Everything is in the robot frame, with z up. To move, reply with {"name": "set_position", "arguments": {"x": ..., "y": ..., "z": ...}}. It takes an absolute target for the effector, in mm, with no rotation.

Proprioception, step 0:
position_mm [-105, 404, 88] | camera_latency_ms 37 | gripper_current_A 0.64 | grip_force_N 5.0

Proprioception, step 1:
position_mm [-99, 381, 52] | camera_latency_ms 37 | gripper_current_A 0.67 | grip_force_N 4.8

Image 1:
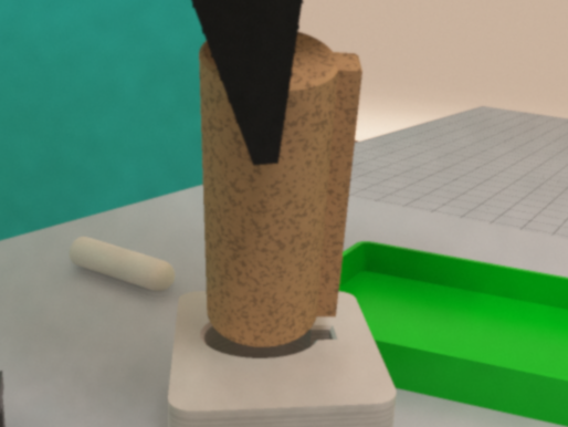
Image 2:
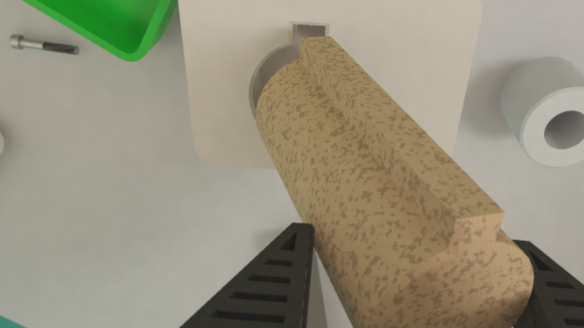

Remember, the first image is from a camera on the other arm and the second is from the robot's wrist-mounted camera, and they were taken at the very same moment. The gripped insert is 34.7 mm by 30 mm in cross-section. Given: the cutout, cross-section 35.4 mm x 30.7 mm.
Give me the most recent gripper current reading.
0.67 A
